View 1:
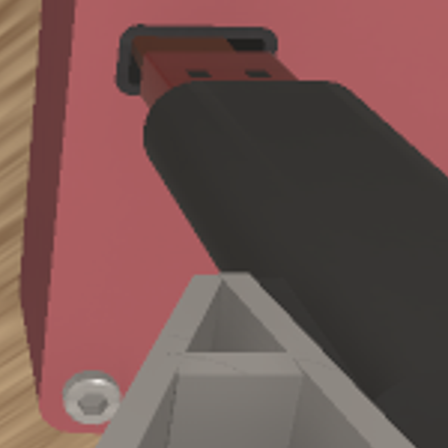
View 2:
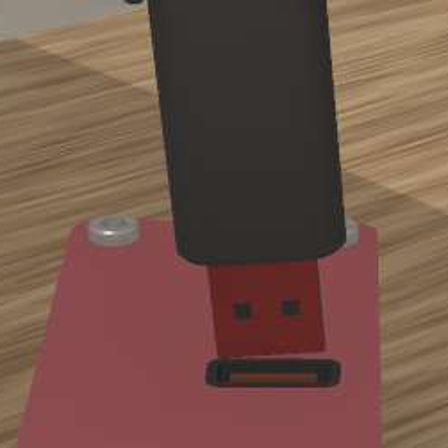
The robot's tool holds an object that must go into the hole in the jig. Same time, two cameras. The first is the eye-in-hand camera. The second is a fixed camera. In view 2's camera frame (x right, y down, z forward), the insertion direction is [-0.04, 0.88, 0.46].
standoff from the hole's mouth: 0.0032 m
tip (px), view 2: (272, 347)
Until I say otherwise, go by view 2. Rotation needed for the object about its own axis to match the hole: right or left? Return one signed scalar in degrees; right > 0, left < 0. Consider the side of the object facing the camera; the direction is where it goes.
0.2
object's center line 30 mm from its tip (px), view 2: (246, 92)
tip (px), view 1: (204, 73)
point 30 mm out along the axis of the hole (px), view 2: (268, 119)
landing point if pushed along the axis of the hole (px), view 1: (196, 61)
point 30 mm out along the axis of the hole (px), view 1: (294, 213)
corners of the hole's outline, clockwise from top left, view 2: (217, 363), (330, 363), (329, 382), (215, 382)
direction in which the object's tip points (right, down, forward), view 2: [0.03, 0.88, 0.47]
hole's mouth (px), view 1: (195, 61)
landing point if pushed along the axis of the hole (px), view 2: (272, 373)
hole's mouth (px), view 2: (273, 373)
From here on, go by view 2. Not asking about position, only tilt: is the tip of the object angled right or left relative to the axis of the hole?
right
